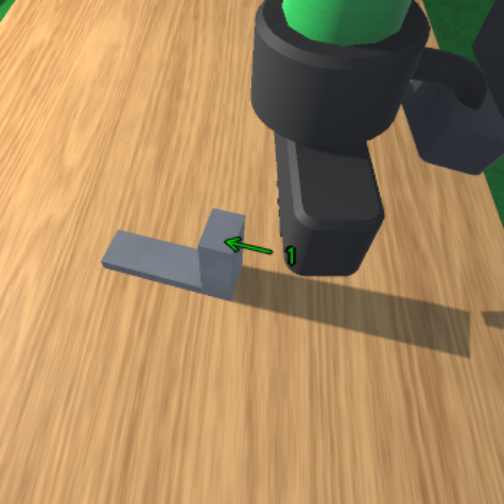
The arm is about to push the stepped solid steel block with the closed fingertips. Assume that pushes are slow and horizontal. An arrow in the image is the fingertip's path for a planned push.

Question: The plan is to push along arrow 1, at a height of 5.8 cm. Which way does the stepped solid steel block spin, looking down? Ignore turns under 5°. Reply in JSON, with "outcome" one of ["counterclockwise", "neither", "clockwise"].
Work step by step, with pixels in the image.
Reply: The push goes from (270, 252) to (226, 241).
In the image, it goes mostly left.
The center of mass is at (197, 258). Projected to the push's height, it's at (195, 232).
The push's line passes through the center of mass.
Pushing left, through the center of mass, slides it with almost no turn.
Answer: {"outcome": "neither"}
